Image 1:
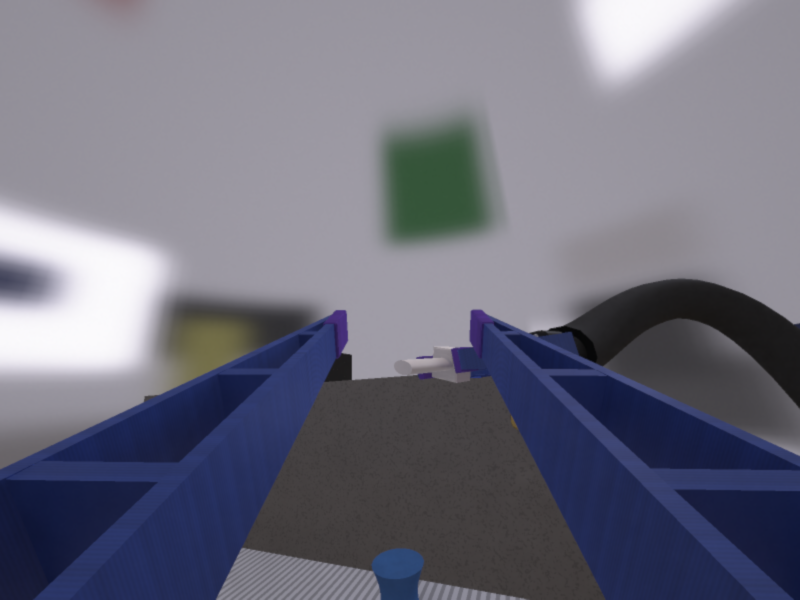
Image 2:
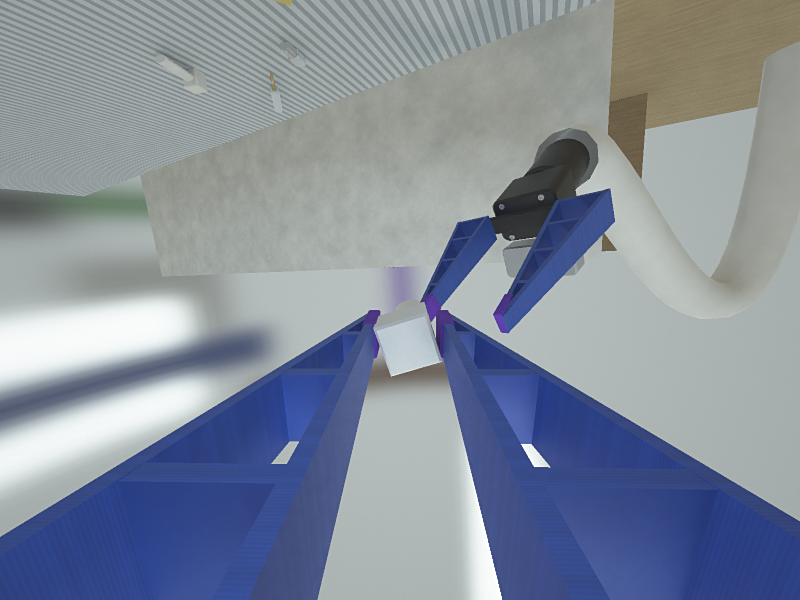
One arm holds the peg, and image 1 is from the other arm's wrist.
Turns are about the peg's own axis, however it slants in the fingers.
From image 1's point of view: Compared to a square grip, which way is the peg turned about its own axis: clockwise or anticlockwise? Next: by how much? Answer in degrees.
clockwise, 18°
